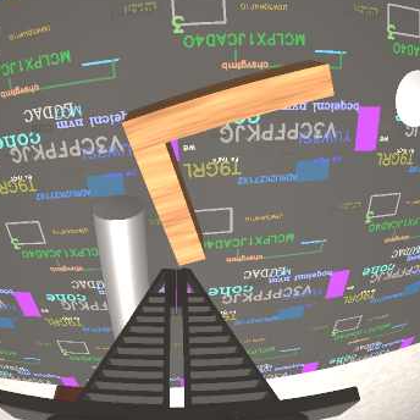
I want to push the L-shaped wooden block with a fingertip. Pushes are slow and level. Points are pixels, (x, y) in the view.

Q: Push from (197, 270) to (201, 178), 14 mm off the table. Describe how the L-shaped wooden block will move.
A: It slides along with almost no turn.
